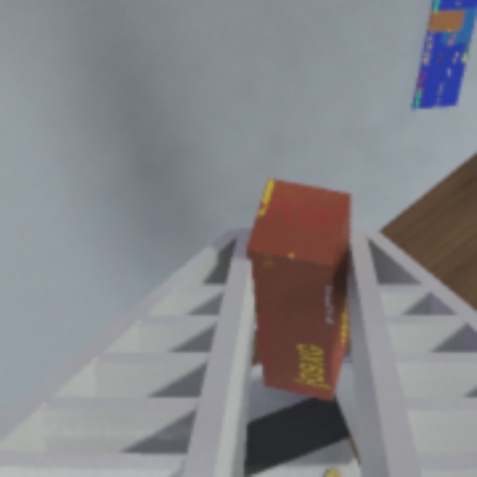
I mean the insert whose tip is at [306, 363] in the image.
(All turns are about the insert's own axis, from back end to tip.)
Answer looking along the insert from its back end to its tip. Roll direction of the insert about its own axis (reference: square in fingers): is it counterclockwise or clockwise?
clockwise
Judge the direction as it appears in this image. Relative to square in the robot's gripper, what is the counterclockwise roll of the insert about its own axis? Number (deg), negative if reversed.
-14
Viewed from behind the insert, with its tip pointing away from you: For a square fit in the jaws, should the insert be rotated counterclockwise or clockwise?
counterclockwise
